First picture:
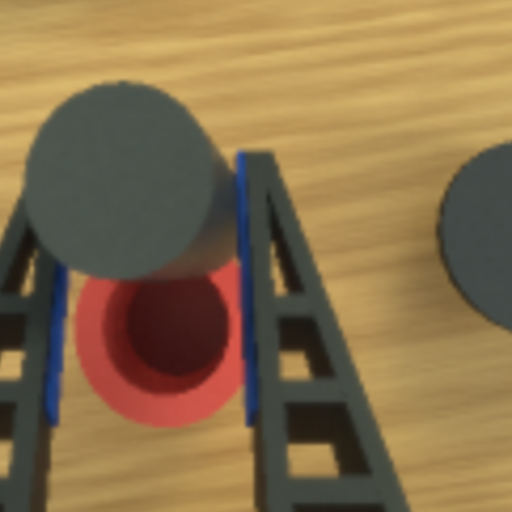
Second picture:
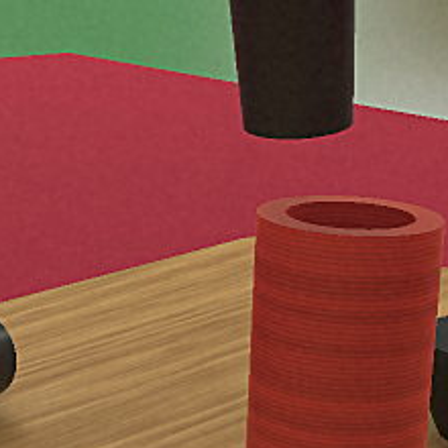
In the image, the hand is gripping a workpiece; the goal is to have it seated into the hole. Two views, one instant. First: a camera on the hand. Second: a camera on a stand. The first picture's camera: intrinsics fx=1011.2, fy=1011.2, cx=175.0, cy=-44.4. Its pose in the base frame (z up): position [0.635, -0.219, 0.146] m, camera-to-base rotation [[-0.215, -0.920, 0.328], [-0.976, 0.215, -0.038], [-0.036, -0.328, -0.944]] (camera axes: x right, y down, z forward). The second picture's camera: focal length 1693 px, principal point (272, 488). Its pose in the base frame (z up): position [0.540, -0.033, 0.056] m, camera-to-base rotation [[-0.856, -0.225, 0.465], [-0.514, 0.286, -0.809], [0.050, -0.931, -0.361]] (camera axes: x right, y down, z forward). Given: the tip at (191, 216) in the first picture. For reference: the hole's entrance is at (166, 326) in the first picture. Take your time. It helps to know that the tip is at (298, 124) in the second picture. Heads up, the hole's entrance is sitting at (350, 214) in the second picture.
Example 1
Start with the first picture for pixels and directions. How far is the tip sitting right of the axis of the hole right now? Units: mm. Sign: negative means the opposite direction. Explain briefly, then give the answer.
Tip at (191, 216), hole at (166, 326)
Gap along the axis ≈ 8.8 mm
Pushed straight in, it lands at (192, 222)
Its miss has a component of 26.8 px right
Scale that way ≈ 8.0 px/mm
Offset = 26.8 / 8.0 = 3.4 mm
So: 3.4
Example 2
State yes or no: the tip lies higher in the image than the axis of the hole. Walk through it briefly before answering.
Tip at (191, 216), hole at (166, 326)
Gap along the axis ≈ 8.8 mm
Pushed straight in, it lands at (192, 222)
Its miss has a component of 103.7 px up in the image
Scale that way ≈ 8.39 px/mm
Offset = 103.7 / 8.39 = 12.4 mm
So: Yes
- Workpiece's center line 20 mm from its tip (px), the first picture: (158, 199)
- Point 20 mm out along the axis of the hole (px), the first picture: (157, 329)
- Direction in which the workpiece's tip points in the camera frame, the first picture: [0.18, 0.33, 0.93]
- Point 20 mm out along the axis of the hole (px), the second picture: (362, 44)
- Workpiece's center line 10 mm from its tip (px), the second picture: (294, 43)
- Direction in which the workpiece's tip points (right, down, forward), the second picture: [0.05, 0.89, 0.46]
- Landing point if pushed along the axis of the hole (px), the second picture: (294, 194)
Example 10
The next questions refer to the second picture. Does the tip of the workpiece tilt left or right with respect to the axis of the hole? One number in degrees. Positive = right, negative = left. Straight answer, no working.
6
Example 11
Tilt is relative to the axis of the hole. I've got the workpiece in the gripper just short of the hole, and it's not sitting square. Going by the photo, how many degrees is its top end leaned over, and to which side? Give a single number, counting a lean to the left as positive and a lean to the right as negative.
6°
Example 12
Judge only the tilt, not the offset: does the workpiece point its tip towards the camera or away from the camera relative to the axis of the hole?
Away
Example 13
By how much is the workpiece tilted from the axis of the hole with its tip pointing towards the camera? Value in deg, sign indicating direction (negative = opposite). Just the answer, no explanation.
-6
